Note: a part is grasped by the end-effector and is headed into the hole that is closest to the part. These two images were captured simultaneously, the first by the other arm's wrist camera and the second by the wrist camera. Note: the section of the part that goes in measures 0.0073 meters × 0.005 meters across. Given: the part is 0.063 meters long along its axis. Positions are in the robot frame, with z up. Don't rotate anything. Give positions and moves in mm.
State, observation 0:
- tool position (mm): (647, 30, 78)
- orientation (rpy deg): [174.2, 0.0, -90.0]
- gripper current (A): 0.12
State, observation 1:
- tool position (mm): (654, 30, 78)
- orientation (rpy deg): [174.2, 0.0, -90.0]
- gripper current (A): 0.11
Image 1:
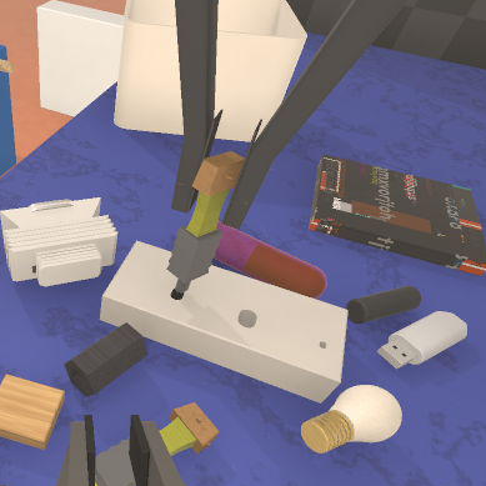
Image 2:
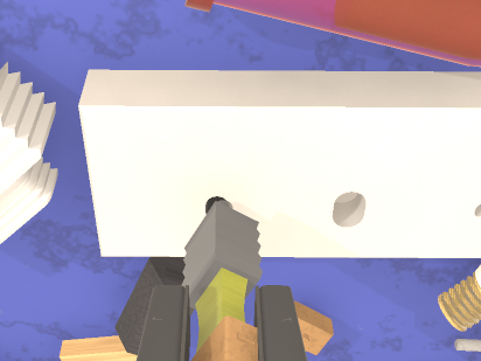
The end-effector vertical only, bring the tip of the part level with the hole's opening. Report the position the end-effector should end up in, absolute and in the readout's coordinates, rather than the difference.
(654, 30, 75)

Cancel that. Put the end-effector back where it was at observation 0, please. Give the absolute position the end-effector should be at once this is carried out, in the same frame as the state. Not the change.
(647, 30, 78)

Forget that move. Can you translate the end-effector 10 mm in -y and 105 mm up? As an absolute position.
(654, 20, 183)
